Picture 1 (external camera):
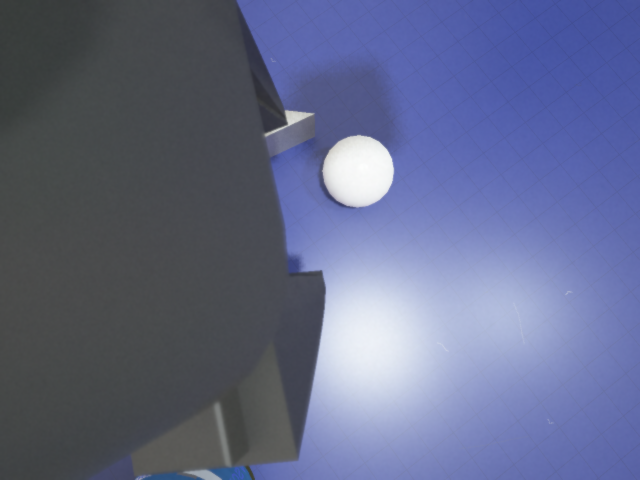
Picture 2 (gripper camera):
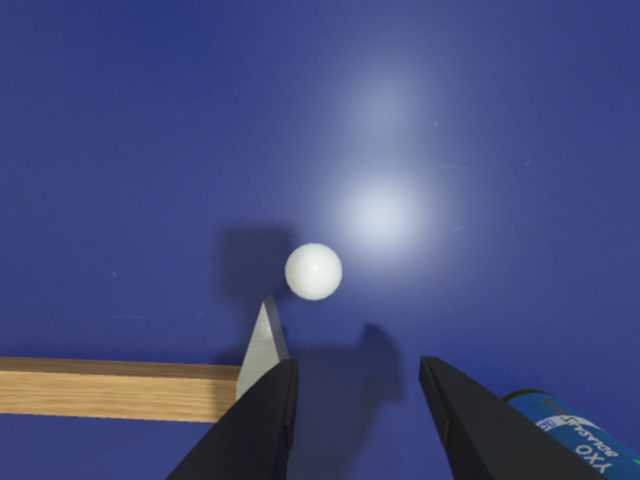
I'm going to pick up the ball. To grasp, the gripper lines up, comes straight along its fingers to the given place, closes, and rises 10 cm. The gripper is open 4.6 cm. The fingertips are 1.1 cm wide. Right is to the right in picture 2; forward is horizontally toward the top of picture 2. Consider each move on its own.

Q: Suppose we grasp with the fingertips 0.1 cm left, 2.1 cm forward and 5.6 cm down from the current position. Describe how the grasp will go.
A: A finger hits the ball on the way in.

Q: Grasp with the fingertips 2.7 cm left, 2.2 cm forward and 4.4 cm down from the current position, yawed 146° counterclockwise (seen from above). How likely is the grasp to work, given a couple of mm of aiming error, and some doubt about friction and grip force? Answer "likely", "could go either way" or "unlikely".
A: unlikely

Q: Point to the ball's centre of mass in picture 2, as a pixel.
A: [313, 271]
